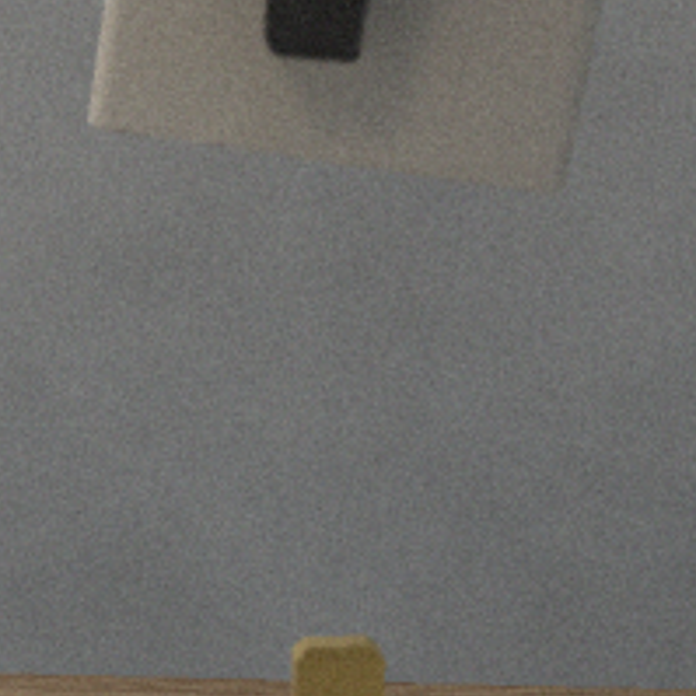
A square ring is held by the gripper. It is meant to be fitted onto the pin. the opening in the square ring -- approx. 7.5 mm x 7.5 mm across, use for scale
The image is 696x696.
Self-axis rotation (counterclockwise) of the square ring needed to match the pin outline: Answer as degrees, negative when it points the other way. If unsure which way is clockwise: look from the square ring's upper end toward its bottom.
+7

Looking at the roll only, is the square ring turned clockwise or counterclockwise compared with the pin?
Clockwise

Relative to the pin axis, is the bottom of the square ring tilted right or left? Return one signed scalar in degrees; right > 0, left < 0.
-9

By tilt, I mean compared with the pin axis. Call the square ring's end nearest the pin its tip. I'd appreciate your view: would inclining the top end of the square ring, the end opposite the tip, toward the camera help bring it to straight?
No

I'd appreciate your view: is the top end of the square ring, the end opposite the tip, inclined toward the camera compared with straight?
Yes

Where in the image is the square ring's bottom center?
(341, 118)

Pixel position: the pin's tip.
(338, 640)

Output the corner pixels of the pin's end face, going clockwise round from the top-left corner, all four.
(306, 636), (367, 635), (370, 645), (308, 646)

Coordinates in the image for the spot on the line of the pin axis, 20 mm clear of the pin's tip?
(340, 388)

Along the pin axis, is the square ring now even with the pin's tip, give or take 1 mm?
No

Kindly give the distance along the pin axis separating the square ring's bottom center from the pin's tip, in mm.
40.7

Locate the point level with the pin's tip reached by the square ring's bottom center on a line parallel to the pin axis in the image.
(337, 643)
